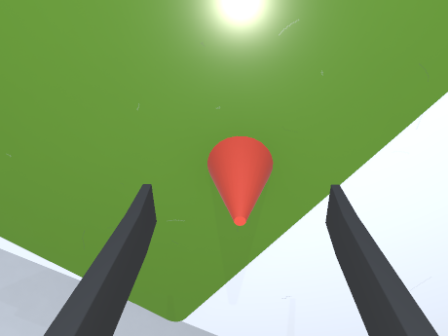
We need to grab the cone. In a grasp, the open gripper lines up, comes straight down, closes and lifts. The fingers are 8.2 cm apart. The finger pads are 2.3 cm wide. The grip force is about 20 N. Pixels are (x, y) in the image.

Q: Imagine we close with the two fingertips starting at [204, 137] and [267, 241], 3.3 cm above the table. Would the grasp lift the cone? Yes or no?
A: Yes
